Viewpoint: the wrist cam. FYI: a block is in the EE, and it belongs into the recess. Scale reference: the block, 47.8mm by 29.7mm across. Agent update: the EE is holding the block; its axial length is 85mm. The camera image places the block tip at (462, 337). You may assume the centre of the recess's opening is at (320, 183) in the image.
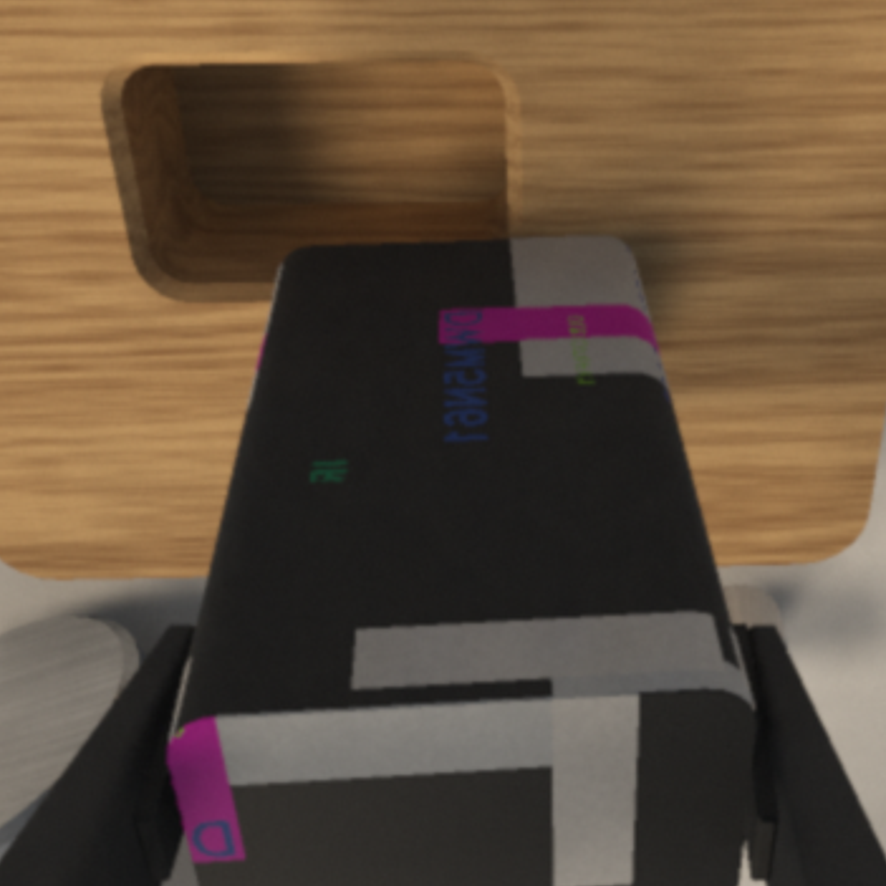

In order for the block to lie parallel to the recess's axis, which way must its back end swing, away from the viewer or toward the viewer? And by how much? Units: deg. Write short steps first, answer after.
If it were straight, the block would be seen about 30° from end-on
It's seen about 30° from end-on
Its back end leans 30 - 30 = 0°
Answer: 0°
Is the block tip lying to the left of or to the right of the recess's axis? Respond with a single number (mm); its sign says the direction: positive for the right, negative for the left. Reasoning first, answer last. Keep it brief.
Leading end at (462, 337), recess at (320, 183)
Gap along the axis ≈ 2.6 mm
Pushed straight in, it lands at (462, 328)
Its miss has a component of 165.0 px to the right
Scale that way ≈ 7.45 px/mm
Offset = 165.0 / 7.45 = 22.1 mm
Answer: +22.1
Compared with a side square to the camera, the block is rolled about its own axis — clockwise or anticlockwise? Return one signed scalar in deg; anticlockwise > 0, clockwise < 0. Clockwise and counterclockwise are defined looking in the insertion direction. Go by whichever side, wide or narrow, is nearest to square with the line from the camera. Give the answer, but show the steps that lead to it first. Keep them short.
Across its leading end, its midline runs from (288, 344) to (632, 330)
Square to the camera, that would run from (287, 340) to (632, 335)
So it's rolled about 2° anticlockwise
Answer: +2
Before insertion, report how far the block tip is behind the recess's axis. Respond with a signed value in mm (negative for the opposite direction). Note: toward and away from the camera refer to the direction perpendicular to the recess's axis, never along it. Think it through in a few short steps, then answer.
Leading end at (462, 337), recess at (320, 183)
Gap along the axis ≈ 2.6 mm
Pushed straight in, it lands at (462, 328)
Its miss has a component of 115.1 px away from the viewer
Scale that way ≈ 6.61 px/mm
Offset = 115.1 / 6.61 = 17.4 mm
Answer: +17.4
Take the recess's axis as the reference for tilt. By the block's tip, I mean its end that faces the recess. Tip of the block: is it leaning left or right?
Left.
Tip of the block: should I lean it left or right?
Right.
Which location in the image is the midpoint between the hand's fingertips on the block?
(475, 652)
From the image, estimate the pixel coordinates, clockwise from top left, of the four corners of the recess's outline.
(109, 69), (503, 65), (510, 285), (153, 290)
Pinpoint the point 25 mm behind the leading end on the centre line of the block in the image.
(464, 437)
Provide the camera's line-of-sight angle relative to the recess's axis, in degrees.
25
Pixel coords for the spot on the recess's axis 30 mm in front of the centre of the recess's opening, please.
(286, 290)
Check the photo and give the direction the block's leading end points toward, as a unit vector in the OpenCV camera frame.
[-0.08, -0.56, 0.83]
